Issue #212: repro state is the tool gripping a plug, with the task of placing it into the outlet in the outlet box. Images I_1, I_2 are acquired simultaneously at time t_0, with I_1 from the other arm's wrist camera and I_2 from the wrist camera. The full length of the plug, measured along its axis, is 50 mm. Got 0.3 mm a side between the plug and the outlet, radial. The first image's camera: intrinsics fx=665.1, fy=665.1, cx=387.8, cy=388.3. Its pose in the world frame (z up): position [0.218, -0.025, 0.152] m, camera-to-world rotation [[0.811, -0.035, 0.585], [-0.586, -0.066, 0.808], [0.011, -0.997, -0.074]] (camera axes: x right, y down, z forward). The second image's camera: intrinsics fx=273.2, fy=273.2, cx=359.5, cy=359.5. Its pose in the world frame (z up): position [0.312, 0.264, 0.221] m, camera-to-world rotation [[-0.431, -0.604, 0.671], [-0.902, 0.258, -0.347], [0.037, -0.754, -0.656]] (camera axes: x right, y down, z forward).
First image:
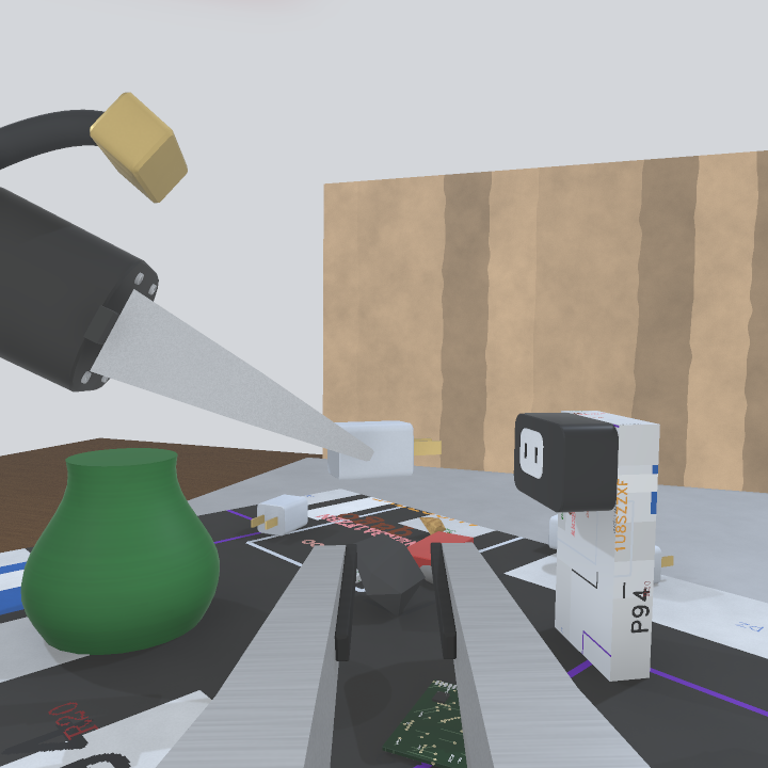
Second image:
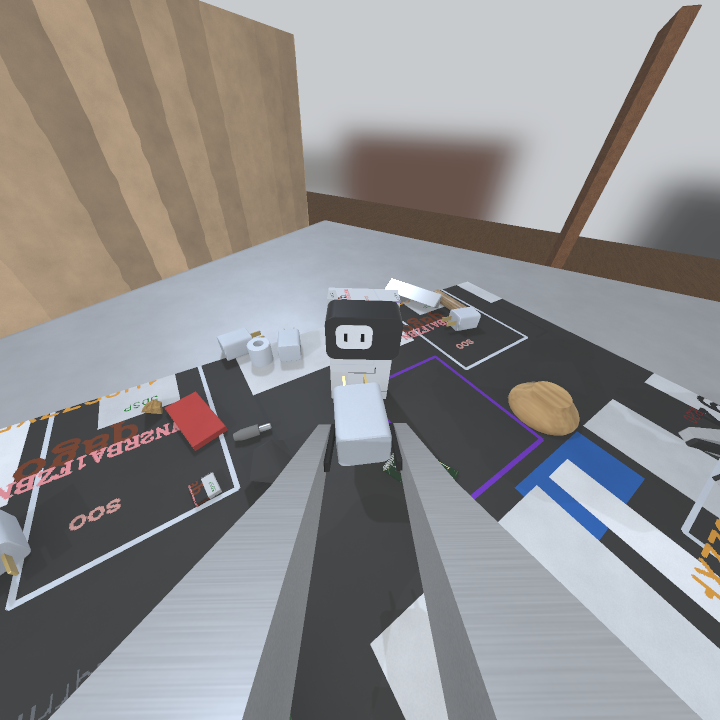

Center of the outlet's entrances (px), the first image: (530, 452)
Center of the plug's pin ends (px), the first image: (436, 446)
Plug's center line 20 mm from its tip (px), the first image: (395, 447)
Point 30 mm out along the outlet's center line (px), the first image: (471, 454)
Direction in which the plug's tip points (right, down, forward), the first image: [0.96, -0.02, 0.29]
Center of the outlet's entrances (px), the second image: (354, 337)
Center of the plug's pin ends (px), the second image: (354, 378)
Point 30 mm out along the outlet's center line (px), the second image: (353, 364)
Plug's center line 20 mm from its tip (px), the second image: (357, 403)
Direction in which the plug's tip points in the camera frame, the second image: [-0.12, -0.66, 0.74]
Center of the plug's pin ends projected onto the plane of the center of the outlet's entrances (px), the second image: (354, 333)
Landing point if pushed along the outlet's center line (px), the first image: (531, 444)
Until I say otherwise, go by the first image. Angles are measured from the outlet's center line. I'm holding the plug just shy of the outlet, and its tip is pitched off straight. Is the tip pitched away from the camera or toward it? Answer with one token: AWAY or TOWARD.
AWAY
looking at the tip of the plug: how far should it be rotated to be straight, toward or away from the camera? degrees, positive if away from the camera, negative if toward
-6°
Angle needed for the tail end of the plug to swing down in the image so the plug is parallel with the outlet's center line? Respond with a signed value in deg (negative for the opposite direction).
-1
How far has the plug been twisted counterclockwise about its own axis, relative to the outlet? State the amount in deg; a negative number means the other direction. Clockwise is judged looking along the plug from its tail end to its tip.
3
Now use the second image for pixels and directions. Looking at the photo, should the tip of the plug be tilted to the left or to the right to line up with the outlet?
To the right.
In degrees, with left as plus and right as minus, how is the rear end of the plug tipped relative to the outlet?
-6°
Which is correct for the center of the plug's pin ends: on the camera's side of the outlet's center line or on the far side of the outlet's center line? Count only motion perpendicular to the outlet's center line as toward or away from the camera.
Camera's side
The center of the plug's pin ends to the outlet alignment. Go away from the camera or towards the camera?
Away
